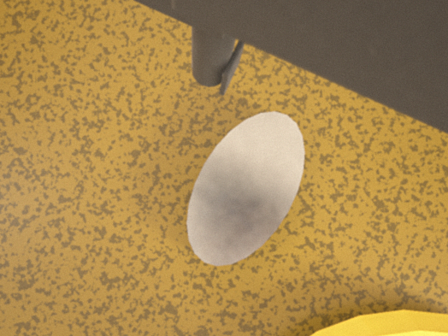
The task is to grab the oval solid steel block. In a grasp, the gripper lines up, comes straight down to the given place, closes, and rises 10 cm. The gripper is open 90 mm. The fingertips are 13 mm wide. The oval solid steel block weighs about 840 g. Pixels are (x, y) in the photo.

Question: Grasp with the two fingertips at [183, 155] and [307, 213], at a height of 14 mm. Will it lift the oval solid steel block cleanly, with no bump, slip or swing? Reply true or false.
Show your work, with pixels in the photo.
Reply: Way in: clear.
The fingers overlap it by 6 mm from their tips.
Width at the pads: 60 mm
Once gripped, the pads press on it head-on.
Weight: about 840 g
Center of mass: [243, 189], 3 mm horizontally from the middle of where it's gripped
The pads can hold that.
Answer: true
